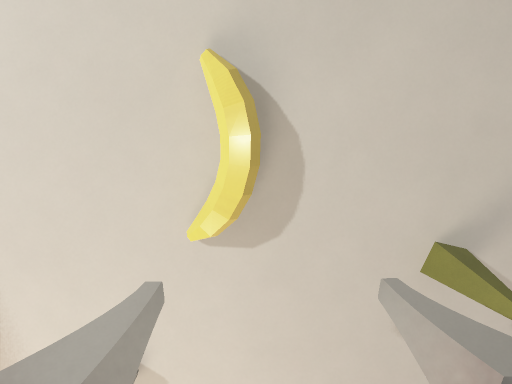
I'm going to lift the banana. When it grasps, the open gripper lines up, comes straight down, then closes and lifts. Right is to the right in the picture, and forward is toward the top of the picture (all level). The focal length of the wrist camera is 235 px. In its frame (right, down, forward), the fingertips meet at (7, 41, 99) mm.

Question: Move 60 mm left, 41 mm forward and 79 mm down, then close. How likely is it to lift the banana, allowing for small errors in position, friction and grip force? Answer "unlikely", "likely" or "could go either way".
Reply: unlikely

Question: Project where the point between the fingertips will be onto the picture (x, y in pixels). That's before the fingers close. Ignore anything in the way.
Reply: (176, 164)

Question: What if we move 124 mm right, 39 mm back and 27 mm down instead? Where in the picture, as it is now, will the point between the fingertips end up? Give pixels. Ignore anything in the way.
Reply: (476, 311)

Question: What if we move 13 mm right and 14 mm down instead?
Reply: (297, 268)

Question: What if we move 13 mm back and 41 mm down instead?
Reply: (265, 261)

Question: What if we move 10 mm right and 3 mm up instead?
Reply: (297, 293)

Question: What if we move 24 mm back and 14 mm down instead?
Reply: (269, 310)

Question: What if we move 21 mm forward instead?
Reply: (273, 244)

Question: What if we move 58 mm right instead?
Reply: (407, 286)
